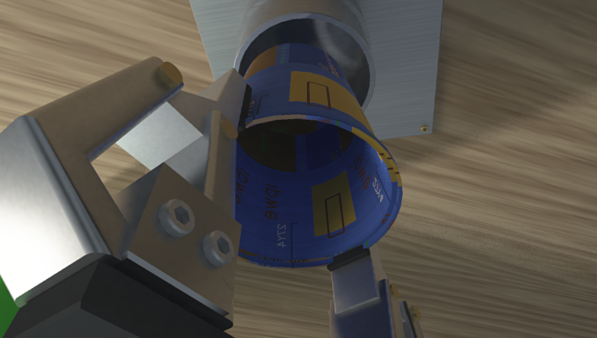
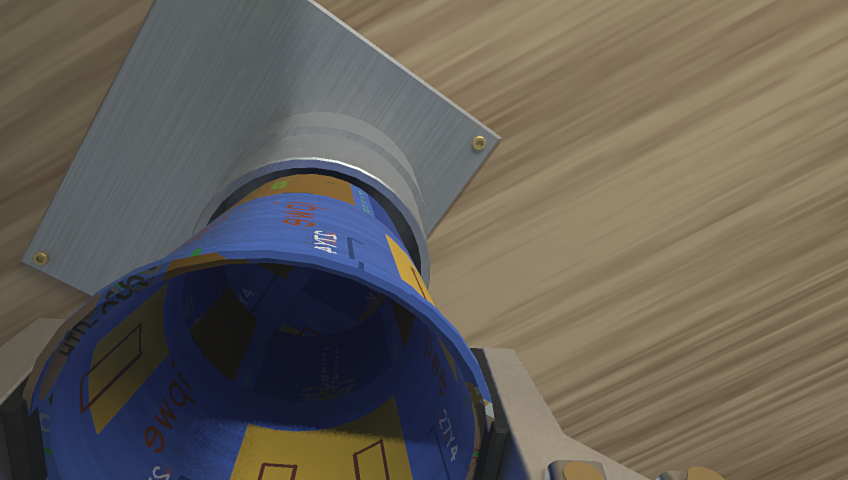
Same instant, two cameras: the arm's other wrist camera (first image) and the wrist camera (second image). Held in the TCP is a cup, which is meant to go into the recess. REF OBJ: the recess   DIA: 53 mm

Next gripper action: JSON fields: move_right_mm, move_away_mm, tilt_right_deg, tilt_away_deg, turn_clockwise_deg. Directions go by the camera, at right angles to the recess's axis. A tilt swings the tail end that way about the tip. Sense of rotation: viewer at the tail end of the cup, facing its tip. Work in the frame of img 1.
{"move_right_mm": 3.8, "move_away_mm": -2.7, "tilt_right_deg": 0, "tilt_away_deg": 0, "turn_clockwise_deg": 0}
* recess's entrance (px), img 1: (303, 84)
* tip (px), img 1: (294, 93)
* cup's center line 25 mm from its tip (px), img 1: (294, 128)
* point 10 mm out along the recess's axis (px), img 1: (304, 97)
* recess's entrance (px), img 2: (311, 274)
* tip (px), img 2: (312, 260)
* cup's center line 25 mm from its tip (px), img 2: (301, 313)
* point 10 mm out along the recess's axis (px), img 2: (307, 294)
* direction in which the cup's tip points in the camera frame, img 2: [-0.10, -0.38, 0.92]
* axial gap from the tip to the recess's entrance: 2.0 mm
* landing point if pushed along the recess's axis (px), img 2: (313, 257)
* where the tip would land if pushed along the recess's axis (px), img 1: (294, 90)
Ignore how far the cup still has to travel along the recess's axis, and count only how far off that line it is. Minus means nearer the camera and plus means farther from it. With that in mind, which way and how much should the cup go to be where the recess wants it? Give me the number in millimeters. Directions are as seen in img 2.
+4.6 mm
